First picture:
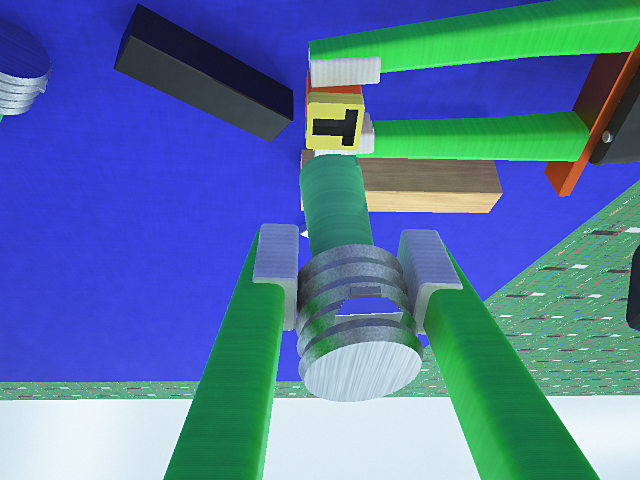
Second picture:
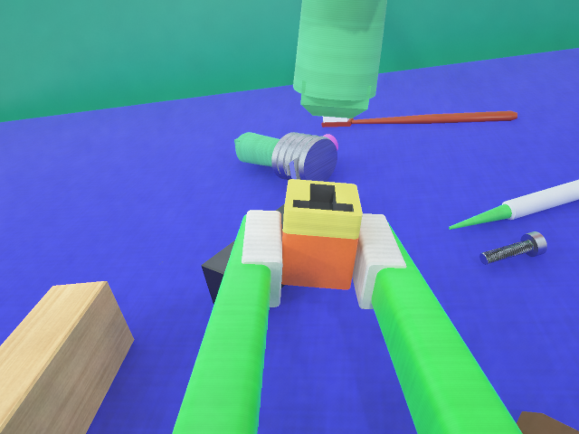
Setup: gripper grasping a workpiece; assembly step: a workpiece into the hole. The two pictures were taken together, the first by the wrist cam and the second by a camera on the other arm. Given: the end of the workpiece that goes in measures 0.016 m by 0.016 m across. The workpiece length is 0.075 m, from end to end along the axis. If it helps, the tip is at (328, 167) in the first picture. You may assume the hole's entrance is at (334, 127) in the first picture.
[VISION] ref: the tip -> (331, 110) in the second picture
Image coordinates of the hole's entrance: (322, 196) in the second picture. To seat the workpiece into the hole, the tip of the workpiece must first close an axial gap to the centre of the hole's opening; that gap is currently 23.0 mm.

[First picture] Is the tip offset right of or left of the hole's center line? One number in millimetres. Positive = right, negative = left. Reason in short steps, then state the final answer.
Tip at (328, 167), hole at (334, 127)
Gap along the axis ≈ 23.0 mm
Pushed straight in, it lands at (325, 127)
Its miss has a component of 8.8 px left
Scale that way ≈ 2.69 px/mm
Offset = 8.8 / 2.69 = 3.3 mm
Final answer: -3.3
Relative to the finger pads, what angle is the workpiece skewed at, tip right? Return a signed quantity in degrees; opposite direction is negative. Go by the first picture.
-5
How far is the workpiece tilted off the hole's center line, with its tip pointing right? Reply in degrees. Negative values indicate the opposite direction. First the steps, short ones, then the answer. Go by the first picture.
Tip at (328, 167)
50 mm back along its center line: (348, 288)
If it were straight, that would be at (337, 288)
The difference has a component of 11.2 px right
At about 3.75 px/mm, that's 11.2 / 3.75 = 3.0 mm
Its back end leans asin(3.0 / 50) = 3° that way, so its tip points left
Final answer: -3
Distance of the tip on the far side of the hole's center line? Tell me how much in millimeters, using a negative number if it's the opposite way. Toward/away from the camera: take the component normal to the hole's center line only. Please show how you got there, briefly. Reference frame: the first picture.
The first picture: tip at (328, 167), hole at (334, 127)
The second picture: tip at (331, 110), hole at (322, 196)
Let g be the gap along the axis, d the offset away from the first picture's camera, and s the offset to the right in the first picture
s ≈ -3.3 mm
In the first picture it looks 12.8 mm out along the axis: 0.58 g + 0.82 d + 0.01 s = 12.8
In the second picture it looks 22.2 mm out along the axis: 0.9 g - 0.09 d - 0.42 s = 22.2
Solving: g = 23.1 mm, d = -0.7 mm
Final answer: -0.7
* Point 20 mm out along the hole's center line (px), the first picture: (337, 162)
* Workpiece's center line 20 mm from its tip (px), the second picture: (341, 26)
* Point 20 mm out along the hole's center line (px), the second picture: (330, 126)
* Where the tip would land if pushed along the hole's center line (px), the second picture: (322, 191)
